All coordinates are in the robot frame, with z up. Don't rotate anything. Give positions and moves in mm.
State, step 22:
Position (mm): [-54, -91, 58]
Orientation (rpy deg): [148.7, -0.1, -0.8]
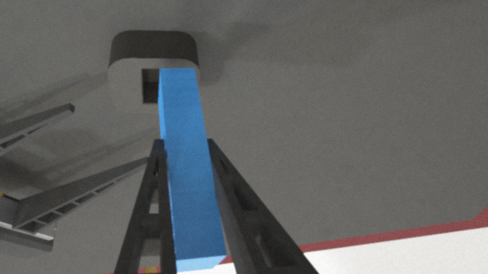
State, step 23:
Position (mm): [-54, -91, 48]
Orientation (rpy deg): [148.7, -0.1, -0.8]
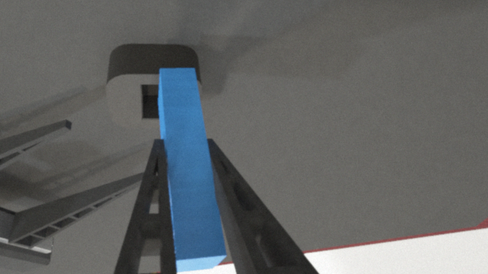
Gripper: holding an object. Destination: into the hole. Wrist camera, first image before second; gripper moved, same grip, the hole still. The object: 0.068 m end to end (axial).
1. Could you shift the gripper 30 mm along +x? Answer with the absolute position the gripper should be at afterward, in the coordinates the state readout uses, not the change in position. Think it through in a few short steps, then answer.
Now at [-54, -91, 48]
Move by [30, 0, 0]
x: -54 + 30 = -24
y: -91 + 0 = -91
z: 48 + 0 = 48
=> [-24, -91, 48]
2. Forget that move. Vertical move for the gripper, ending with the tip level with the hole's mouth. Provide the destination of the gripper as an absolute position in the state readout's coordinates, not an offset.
[-54, -91, 46]
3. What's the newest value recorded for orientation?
[148.7, -0.1, -0.8]
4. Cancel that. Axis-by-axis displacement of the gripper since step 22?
[0, 0, -10]
